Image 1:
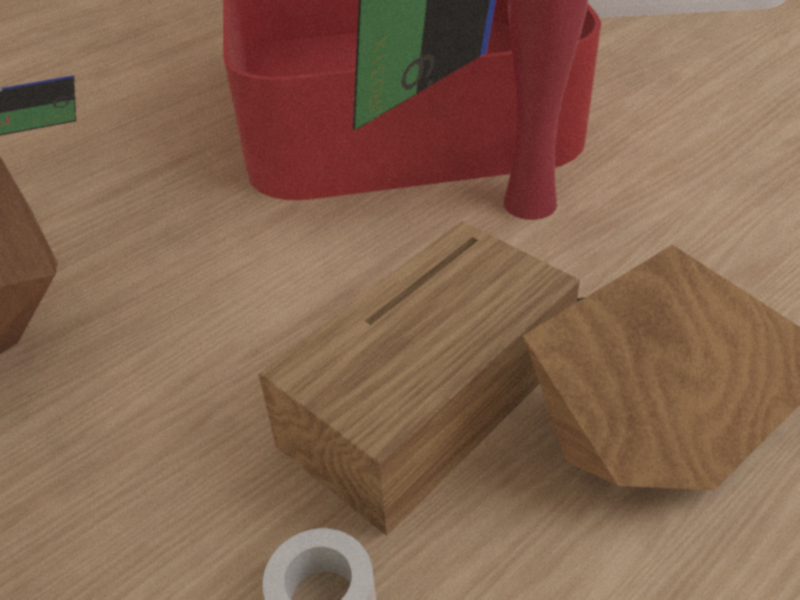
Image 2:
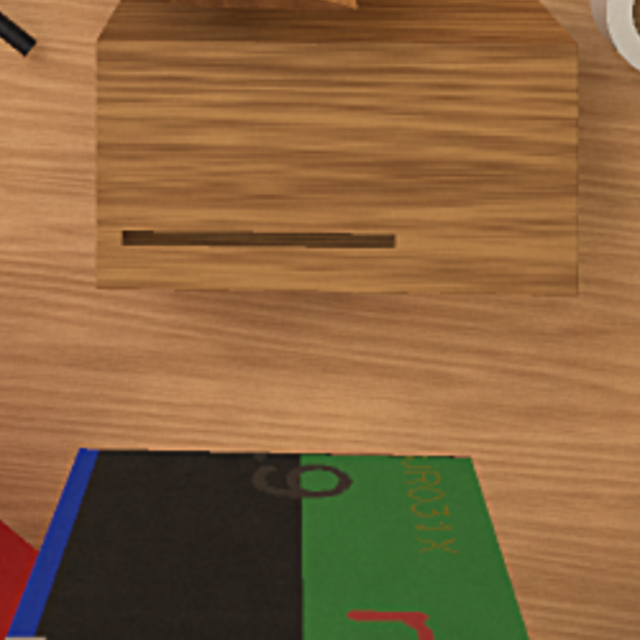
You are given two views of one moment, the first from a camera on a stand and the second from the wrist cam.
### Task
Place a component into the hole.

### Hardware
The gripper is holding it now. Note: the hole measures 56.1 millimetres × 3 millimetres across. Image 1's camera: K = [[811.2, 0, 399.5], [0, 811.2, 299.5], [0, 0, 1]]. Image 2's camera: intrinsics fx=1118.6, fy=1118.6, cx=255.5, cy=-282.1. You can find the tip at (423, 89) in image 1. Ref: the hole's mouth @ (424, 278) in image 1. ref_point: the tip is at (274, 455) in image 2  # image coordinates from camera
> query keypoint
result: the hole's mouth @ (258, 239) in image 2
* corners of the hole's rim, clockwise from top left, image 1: (364, 321), (472, 236), (479, 240), (370, 325)
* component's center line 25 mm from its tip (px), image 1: (433, 4)
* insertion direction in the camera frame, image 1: [0.04, 0.73, 0.68]
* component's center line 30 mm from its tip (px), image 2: (269, 587)
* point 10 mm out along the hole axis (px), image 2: (256, 263)
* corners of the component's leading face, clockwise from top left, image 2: (89, 447), (460, 455), (460, 462), (89, 455)
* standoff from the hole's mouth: 74.9 mm
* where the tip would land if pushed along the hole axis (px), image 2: (278, 214)
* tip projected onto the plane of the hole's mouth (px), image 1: (428, 291)
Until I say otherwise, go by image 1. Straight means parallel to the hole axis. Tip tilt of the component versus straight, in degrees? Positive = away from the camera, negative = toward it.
+6°
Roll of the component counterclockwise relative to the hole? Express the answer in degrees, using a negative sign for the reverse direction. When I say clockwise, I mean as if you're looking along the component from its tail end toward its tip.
0
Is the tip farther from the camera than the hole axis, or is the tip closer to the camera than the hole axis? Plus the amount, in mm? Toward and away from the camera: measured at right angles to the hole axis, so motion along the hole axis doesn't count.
closer, 6.6 mm
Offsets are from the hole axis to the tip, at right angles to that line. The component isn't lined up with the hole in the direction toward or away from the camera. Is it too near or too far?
Too near
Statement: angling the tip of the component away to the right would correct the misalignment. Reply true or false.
true
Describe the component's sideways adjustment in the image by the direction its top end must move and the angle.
Left, 7°
